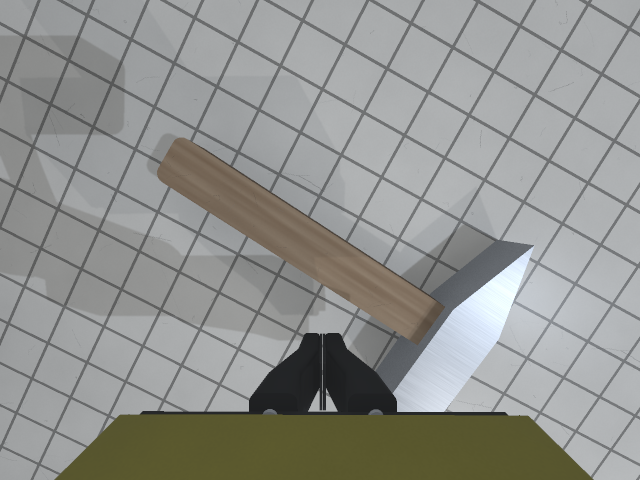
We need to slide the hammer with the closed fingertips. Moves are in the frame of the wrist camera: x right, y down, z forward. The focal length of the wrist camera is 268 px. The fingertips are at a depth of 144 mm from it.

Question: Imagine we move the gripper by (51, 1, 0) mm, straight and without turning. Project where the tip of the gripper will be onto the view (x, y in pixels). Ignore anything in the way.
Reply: (417, 354)

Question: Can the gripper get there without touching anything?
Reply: No.

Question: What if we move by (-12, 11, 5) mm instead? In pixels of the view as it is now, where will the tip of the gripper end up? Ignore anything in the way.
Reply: (300, 369)

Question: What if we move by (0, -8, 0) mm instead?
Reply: (322, 337)

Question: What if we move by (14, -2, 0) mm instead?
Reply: (348, 349)
